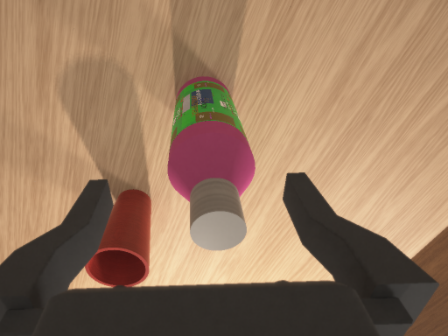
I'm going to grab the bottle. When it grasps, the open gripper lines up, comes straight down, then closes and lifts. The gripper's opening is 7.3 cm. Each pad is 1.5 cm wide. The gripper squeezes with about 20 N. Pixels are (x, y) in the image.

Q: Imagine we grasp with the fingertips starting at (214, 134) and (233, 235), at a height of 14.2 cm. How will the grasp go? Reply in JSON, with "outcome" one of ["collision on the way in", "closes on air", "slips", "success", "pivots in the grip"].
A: {"outcome": "success"}
